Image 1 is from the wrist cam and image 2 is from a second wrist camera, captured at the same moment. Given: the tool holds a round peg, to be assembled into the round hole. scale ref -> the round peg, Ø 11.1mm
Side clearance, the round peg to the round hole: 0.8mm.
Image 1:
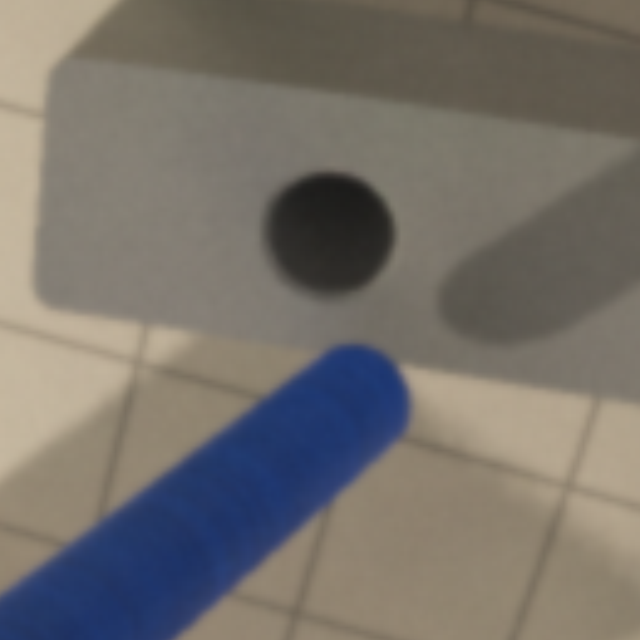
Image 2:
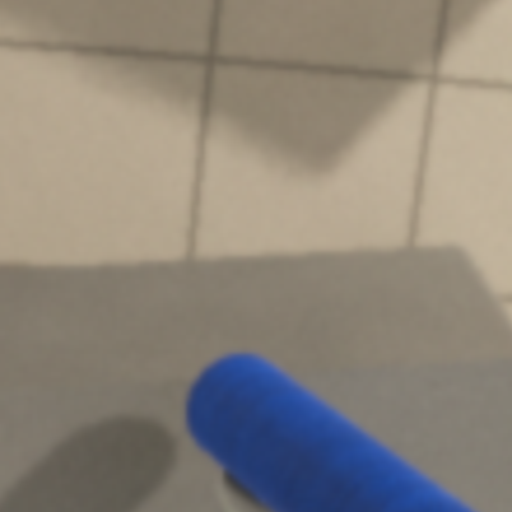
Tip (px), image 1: [359, 398]
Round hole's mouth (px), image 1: [331, 235]
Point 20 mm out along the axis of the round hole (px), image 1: [309, 305]
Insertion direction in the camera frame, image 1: [0.29, -0.38, 0.88]
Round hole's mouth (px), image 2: [281, 480]
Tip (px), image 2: [236, 405]
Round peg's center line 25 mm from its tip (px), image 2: [346, 494]
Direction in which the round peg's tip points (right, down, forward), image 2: [-0.58, -0.32, 0.75]
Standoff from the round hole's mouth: 9.0 mm
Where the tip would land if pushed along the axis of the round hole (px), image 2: [228, 373]
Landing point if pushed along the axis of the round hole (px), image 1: [366, 363]
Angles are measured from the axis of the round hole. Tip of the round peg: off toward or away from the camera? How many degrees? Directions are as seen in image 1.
Toward, 3°
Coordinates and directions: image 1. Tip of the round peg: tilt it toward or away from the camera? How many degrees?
Away, 3°
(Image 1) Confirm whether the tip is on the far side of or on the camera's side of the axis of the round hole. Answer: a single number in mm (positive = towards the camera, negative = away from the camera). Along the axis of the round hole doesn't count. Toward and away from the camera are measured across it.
-12.1
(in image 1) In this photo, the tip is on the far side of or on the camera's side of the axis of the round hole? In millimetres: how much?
Far side, 12.1 mm
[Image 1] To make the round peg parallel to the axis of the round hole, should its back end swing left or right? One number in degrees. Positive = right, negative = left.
+18
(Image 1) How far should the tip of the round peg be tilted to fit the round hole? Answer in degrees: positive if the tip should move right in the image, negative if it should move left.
-18°
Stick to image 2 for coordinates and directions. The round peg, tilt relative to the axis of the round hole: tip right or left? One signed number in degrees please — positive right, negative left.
-19
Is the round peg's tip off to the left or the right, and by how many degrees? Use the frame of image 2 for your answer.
The left, 19°
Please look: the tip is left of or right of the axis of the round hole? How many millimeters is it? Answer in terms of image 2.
Left, 2.8 mm
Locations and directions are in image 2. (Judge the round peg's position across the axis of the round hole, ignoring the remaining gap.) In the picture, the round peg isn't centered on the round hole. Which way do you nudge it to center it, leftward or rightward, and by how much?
Rightward, 2.8 mm
